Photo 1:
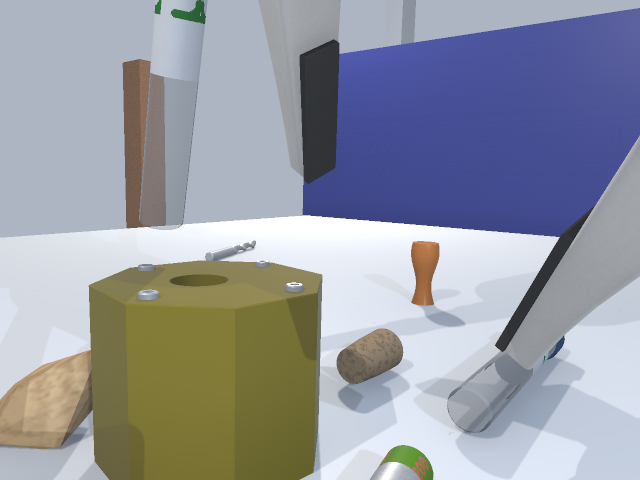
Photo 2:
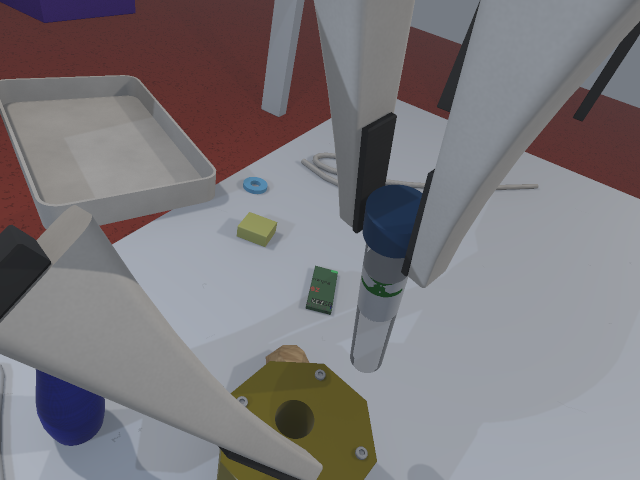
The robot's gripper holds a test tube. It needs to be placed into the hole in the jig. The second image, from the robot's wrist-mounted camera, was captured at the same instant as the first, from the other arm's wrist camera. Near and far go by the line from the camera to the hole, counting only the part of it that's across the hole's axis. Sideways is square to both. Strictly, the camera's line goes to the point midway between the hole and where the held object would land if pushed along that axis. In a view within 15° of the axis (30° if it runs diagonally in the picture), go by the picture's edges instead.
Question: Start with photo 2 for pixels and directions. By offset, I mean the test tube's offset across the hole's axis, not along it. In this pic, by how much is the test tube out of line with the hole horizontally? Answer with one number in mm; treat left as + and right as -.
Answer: -19 mm

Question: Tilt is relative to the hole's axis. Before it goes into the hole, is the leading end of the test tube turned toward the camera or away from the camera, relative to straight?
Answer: away

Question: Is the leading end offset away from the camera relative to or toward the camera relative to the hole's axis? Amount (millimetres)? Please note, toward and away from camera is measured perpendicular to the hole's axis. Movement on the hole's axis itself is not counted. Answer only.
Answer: Away, 38 mm

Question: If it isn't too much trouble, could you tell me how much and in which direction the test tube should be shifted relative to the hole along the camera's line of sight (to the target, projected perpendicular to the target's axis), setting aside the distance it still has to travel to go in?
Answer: 38 mm toward the camera

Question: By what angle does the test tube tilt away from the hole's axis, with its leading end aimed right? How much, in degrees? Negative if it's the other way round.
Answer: 6

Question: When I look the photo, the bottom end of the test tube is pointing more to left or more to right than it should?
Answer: right

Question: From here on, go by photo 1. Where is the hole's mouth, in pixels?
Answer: (199, 280)

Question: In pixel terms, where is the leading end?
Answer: (161, 222)

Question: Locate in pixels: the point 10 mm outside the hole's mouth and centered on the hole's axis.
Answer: (199, 248)

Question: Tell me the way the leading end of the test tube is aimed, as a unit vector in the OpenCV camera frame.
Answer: [-0.20, 0.92, 0.35]

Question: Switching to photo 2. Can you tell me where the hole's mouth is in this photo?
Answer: (294, 418)

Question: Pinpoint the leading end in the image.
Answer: (366, 357)

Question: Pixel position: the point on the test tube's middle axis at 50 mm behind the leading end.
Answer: (377, 308)

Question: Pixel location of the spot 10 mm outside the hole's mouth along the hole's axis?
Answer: (298, 408)

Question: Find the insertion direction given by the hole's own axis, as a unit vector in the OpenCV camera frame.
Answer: [-0.21, 0.75, 0.63]

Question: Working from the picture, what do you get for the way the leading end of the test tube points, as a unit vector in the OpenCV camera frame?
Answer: [0.00, 0.62, 0.79]

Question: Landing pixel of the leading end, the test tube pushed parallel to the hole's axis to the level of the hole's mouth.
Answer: (358, 373)

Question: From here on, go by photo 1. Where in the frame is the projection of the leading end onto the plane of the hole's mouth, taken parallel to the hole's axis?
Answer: (161, 259)

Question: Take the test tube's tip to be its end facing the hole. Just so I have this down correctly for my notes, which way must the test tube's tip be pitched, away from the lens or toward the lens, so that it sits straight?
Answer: Toward

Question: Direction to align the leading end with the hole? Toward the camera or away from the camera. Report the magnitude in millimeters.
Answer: Toward, 40 mm

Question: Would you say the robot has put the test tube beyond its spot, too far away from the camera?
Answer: Yes

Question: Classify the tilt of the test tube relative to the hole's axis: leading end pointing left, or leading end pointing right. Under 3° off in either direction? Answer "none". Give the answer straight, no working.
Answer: Left

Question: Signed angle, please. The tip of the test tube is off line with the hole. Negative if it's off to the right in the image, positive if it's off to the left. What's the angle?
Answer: 6°
